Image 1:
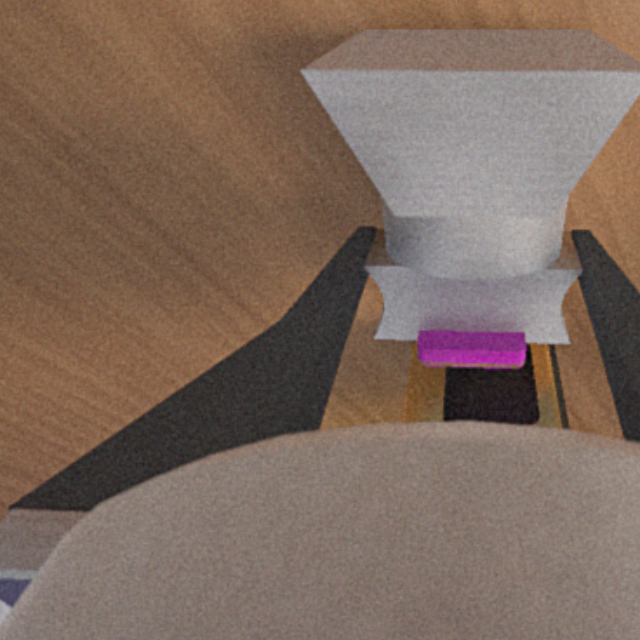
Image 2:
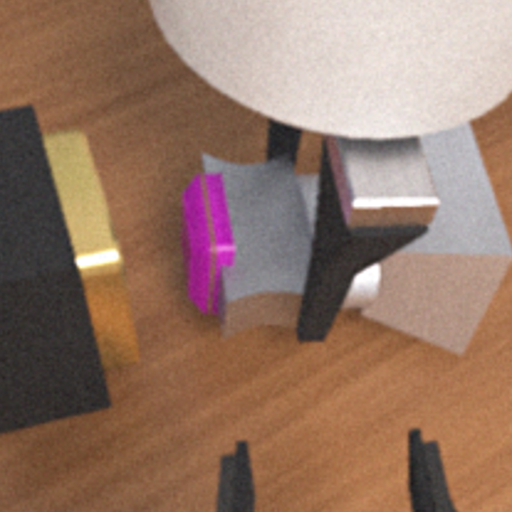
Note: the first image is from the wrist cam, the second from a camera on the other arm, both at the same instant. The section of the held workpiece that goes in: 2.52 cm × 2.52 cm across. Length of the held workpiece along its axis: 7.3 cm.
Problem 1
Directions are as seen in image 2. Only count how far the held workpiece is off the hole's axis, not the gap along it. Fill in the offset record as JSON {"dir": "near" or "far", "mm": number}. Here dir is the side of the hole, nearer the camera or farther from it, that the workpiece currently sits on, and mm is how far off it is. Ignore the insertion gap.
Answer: {"dir": "far", "mm": 3.0}
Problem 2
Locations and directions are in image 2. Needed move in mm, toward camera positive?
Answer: 3.0 mm
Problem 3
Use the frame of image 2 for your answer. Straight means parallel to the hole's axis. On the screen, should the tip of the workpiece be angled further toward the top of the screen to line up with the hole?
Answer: No
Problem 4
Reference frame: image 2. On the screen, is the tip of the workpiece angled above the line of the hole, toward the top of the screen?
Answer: Yes
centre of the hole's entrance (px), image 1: (489, 381)
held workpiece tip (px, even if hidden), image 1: (471, 337)
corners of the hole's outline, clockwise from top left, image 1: (447, 346), (530, 340), (541, 424), (441, 429)
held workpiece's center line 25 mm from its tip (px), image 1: (472, 261)
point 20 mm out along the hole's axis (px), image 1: (480, 336)
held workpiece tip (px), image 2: (185, 246)
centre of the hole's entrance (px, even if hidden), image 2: (116, 264)
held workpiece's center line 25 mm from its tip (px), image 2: (284, 242)
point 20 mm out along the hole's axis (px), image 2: (196, 247)
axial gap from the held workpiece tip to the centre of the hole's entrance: 17.9 mm
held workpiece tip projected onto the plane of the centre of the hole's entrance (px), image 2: (114, 261)
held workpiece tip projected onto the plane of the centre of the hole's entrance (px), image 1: (480, 376)
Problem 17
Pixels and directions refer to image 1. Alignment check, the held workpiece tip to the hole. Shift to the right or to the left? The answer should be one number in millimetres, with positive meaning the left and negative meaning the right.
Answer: -2.2
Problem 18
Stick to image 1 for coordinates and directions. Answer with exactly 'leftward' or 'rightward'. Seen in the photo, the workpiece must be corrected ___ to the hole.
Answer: rightward
